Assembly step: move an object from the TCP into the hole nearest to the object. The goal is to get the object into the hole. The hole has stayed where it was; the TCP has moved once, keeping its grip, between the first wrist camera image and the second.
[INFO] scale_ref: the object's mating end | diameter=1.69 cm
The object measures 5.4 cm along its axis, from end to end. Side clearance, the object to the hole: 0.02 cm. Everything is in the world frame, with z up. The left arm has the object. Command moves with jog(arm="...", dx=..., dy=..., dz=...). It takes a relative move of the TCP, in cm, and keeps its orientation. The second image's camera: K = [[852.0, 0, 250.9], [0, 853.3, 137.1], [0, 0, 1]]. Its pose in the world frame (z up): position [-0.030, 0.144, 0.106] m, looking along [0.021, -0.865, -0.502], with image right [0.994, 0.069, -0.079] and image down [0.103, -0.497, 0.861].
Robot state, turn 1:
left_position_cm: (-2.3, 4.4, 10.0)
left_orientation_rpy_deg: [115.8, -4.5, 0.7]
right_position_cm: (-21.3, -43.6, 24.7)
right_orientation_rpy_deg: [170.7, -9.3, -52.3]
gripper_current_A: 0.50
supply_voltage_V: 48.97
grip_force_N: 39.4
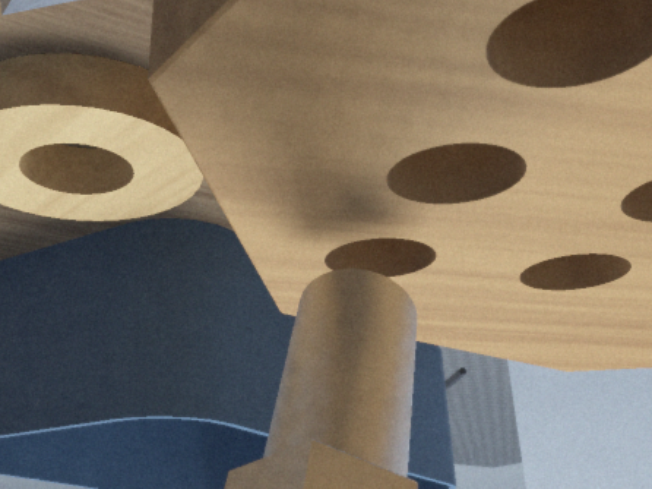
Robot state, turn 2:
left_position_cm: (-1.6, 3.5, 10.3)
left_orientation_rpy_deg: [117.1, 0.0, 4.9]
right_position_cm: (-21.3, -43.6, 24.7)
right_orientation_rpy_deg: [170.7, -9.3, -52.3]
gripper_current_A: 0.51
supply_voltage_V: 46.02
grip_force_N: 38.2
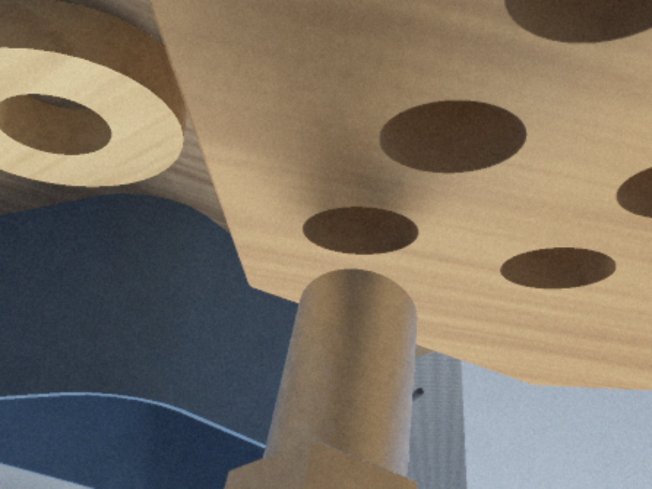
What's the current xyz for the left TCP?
(-1.6, 3.5, 10.3)

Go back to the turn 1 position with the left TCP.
jog(arm="left", dx=-0.7, dy=0.9, dz=-0.3)
